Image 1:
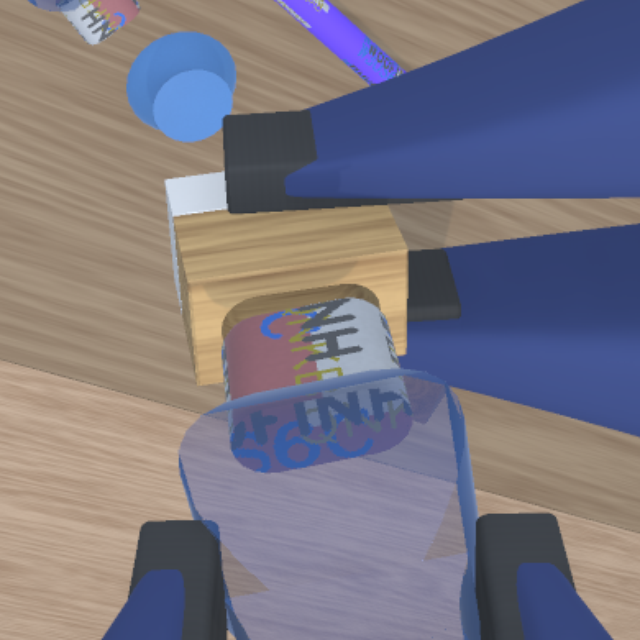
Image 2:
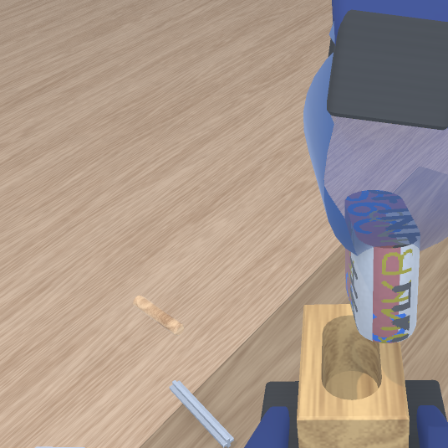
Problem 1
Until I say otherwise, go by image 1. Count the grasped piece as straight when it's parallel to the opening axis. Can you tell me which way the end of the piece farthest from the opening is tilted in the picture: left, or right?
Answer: Left

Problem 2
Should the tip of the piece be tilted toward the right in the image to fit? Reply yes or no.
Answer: no

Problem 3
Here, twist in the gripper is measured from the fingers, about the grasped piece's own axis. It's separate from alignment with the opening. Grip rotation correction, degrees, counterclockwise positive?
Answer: -7°

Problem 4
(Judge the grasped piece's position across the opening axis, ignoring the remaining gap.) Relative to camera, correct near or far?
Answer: Far

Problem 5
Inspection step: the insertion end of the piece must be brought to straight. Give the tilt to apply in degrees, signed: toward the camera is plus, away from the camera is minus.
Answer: 2°

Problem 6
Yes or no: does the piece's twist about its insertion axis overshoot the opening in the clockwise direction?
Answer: No

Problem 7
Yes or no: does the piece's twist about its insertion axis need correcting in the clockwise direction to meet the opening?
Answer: Yes

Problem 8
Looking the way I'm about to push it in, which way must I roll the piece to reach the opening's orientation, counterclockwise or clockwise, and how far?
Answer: Clockwise, 8°.
